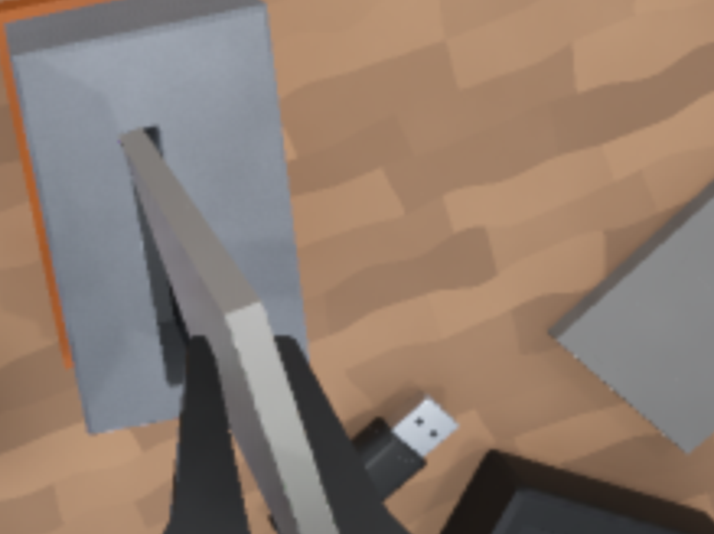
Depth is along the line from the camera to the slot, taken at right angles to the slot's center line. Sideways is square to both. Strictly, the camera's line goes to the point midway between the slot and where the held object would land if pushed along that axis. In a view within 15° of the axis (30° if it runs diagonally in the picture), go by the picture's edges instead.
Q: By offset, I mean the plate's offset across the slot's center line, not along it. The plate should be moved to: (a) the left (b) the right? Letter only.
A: a

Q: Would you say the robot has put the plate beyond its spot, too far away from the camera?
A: No

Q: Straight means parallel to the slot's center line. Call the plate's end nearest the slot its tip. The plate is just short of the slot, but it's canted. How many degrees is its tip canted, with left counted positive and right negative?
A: +2°

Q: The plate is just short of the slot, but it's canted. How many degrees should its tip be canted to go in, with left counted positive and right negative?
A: -2°

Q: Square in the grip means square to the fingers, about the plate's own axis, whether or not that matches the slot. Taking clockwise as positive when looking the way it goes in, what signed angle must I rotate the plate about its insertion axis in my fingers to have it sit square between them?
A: 21°

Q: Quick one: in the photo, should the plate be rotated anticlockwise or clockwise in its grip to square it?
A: It should be rotated clockwise in its grip.

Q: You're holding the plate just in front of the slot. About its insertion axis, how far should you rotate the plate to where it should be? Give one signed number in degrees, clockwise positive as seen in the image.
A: +9°

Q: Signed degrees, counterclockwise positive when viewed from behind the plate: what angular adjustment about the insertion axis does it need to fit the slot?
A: -9
